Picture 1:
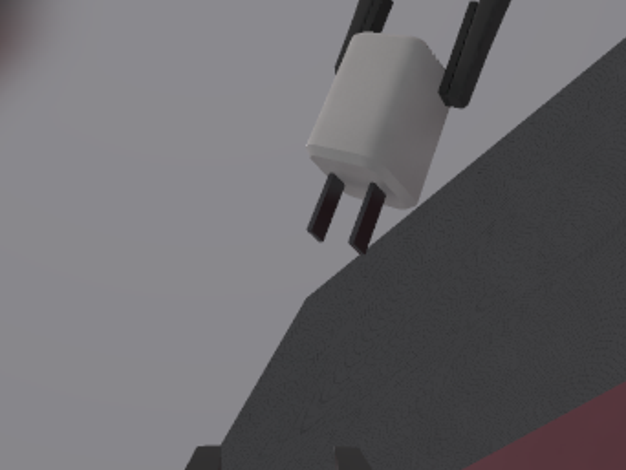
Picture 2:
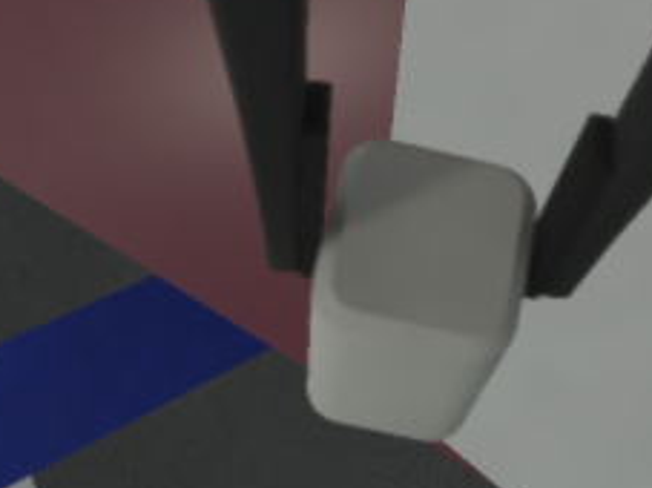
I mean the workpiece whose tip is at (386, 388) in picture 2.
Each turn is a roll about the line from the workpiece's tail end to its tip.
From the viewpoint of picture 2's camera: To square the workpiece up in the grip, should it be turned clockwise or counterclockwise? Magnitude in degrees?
Counterclockwise, 8°
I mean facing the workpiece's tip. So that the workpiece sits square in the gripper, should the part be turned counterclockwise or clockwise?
Clockwise
